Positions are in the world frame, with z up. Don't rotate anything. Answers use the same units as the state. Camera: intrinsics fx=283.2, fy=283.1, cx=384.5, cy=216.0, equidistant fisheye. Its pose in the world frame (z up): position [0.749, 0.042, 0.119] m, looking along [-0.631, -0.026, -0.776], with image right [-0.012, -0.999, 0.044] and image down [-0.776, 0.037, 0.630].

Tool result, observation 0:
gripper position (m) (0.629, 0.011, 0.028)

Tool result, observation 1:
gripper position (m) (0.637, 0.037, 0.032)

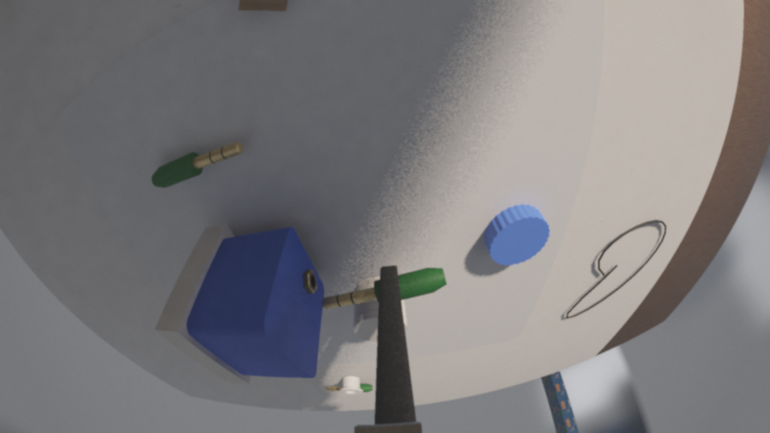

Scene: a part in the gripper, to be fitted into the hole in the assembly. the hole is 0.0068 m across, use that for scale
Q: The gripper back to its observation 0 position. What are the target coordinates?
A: (0.629, 0.011, 0.028)
